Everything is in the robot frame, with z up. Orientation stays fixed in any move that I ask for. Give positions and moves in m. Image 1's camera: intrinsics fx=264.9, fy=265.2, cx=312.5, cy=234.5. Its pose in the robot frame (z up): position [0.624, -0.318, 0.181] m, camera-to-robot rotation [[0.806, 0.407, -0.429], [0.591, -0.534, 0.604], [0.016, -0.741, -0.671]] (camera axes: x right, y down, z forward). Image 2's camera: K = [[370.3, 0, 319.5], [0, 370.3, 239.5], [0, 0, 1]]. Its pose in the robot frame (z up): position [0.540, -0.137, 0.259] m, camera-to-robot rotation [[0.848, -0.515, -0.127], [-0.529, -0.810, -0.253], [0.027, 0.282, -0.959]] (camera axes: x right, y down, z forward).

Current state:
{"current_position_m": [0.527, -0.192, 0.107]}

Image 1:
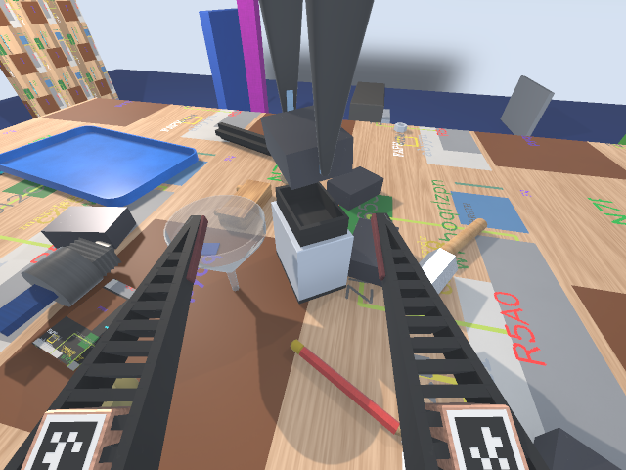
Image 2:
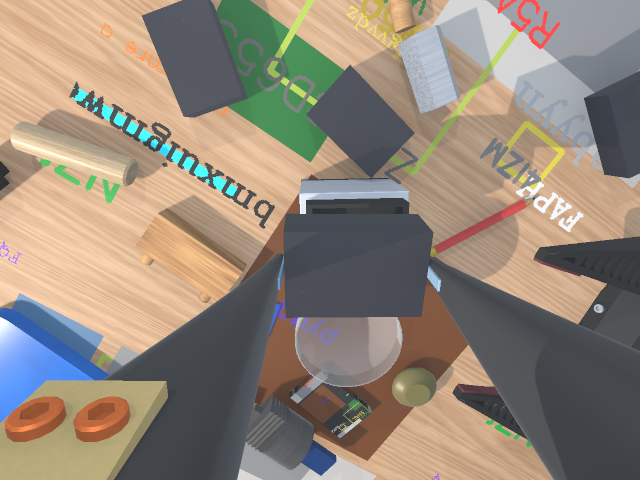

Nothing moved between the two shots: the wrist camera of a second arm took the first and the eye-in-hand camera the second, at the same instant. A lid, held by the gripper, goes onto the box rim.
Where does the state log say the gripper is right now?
[0.527, -0.192, 0.107]
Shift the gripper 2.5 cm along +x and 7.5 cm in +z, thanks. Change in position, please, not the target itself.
[0.025, 0.000, 0.075]
